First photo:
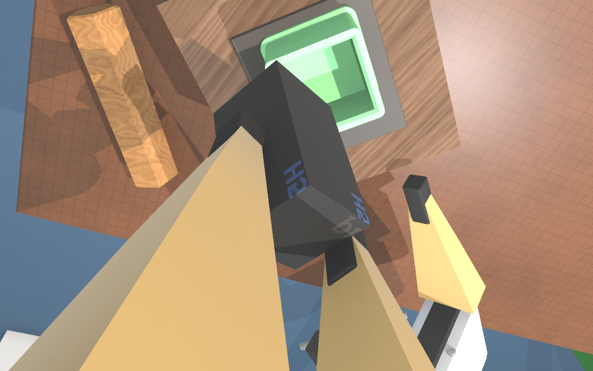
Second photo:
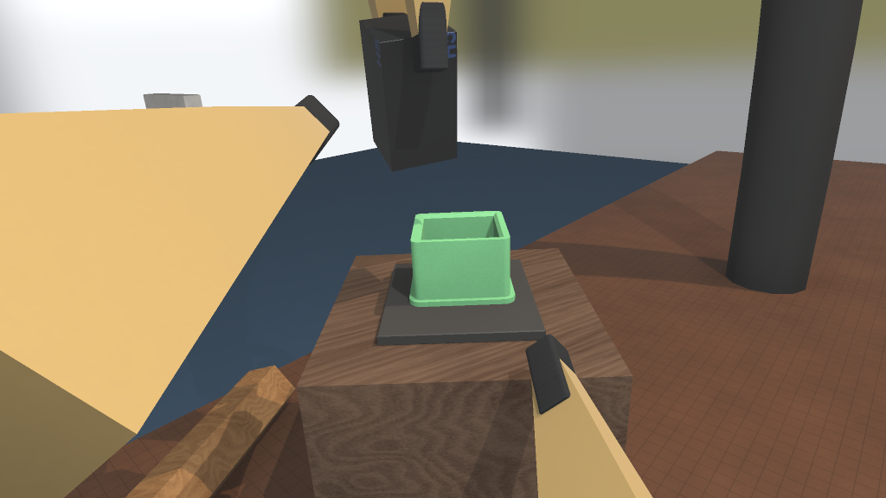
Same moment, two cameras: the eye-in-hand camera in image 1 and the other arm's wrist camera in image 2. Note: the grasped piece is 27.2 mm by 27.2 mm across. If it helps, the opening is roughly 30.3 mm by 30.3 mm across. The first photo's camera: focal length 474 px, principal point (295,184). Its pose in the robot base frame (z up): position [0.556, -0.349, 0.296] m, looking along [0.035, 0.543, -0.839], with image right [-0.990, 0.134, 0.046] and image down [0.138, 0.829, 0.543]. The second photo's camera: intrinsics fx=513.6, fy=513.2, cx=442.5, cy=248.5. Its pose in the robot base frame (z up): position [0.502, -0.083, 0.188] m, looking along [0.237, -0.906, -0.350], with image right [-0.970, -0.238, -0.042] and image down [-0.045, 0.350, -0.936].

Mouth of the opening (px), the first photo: (326,90)
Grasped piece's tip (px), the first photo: (273,109)
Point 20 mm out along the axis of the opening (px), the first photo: (332,112)
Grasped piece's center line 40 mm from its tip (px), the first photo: (295,206)
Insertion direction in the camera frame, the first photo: [-0.05, -0.54, 0.84]
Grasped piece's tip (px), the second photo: (414,149)
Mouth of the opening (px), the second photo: (459,225)
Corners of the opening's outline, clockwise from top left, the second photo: (423,215), (493,213), (500,235), (420,239)
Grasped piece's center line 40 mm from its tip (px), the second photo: (407,50)
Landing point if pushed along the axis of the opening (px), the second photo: (418,217)
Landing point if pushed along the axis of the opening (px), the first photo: (272,77)
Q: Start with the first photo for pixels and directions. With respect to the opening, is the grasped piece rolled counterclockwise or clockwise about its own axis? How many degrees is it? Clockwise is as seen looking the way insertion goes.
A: Counterclockwise, 21°
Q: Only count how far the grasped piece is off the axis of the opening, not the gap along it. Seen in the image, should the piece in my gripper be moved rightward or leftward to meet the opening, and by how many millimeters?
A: Rightward, 20 mm
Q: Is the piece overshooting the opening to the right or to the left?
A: left
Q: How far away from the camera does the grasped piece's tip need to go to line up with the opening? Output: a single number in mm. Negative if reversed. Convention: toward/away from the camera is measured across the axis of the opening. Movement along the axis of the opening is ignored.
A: 9
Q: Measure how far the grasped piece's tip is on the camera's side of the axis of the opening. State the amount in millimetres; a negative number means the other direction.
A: 9
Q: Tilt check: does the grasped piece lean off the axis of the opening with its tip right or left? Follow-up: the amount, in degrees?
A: Left, 5°
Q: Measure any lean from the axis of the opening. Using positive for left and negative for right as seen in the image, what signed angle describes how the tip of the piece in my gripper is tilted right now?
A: 5°
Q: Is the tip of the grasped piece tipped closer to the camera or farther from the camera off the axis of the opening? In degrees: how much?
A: Closer, 18°
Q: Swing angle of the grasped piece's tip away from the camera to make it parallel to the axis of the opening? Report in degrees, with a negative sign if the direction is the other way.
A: 18
